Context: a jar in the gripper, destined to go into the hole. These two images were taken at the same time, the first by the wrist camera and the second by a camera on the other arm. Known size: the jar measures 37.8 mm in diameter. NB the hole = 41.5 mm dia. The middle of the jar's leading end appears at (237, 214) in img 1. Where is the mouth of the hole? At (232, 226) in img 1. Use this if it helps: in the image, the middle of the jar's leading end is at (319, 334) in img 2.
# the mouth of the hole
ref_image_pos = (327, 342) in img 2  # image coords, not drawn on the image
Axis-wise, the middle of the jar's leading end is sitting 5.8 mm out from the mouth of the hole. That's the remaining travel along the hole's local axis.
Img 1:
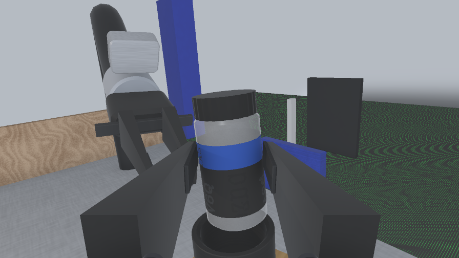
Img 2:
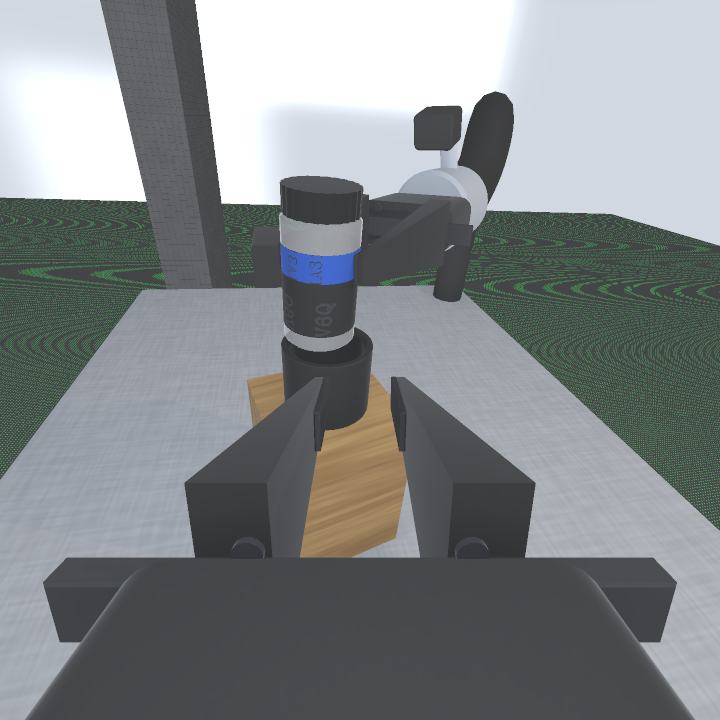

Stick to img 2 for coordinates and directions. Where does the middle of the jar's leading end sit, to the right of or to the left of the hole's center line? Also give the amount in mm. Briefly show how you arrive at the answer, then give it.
Lower end at (319, 334), hole at (327, 342)
Gap along the axis ≈ 5.8 mm
Pushed straight in, it lands at (319, 343)
Its miss has a component of 8.3 px to the left
Scale that way ≈ 1.79 px/mm
Offset = 8.3 / 1.79 = 4.6 mm
Answer: Left, 4.6 mm
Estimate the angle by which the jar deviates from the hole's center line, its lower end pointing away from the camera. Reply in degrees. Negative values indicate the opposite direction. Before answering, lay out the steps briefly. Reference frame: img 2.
If it were straight, the jar would be seen about 61° from end-on
It's seen about 58° from end-on
Its top leans 61 - 58 = 3° nearer to the camera, so its lower end points further from the camera
Answer: +3
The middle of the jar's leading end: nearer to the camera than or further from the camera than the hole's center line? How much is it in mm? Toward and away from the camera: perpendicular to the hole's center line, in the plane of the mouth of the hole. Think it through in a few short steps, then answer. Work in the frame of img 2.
Img 2: lower end at (319, 334), hole at (327, 342)
Img 1: lower end at (237, 214), hole at (232, 226)
Let g be the gap along the axis, d the offset away from img 2's camera, and s the offset to the right in img 2
s ≈ -4.7 mm
In img 2 it looks 4.3 mm out along the axis: 0.87 g + 0.5 d + 0.01 s = 4.3
In img 1 it looks 6.7 mm out along the axis: 0.81 g - 0.5 d - 0.3 s = 6.7
Solving: g = 5.7 mm, d = -1.3 mm
Answer: Nearer, 1.3 mm
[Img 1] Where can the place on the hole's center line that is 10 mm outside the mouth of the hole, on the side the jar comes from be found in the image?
(231, 212)
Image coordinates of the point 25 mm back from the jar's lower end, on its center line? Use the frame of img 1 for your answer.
(233, 177)
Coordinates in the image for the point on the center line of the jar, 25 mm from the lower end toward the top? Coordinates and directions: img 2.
(320, 292)
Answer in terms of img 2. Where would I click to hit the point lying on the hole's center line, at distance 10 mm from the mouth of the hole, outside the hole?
(327, 326)
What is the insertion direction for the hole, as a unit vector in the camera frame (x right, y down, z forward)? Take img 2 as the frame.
[-0.06, 0.84, 0.54]
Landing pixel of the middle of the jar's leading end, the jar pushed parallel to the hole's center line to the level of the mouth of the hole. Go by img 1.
(237, 222)
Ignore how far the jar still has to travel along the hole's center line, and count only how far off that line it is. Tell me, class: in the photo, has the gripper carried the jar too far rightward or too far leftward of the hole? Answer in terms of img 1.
It has carried it too far rightward.
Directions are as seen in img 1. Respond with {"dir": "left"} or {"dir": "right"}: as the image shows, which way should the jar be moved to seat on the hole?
{"dir": "left"}
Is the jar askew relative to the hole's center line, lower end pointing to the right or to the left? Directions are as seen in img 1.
Right
